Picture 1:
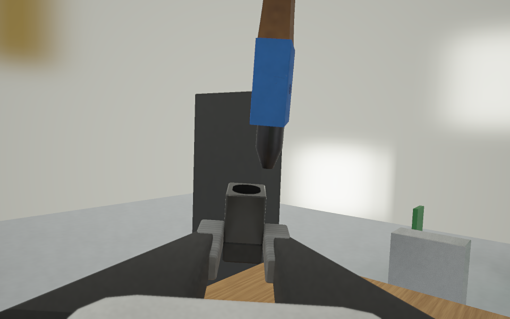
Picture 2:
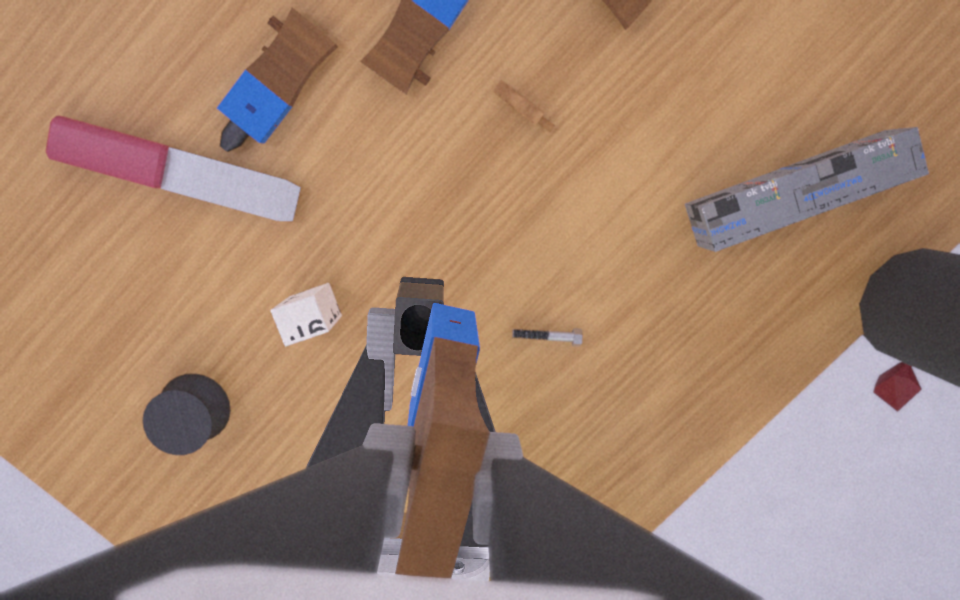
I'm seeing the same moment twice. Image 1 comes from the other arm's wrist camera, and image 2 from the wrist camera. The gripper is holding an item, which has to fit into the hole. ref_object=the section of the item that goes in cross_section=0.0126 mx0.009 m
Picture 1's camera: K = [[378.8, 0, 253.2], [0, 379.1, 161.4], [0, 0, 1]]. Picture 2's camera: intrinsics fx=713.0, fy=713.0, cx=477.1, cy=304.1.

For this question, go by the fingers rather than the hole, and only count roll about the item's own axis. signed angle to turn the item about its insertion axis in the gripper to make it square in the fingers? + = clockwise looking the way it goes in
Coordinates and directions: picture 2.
-9°

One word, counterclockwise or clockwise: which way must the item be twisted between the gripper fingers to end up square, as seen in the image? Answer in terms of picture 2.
counterclockwise

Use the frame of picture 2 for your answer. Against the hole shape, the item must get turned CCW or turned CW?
CCW

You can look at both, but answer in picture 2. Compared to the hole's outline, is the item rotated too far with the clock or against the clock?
with

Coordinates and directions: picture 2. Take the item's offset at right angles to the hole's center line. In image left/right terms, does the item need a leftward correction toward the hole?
Yes

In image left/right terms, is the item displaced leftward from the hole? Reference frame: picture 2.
No
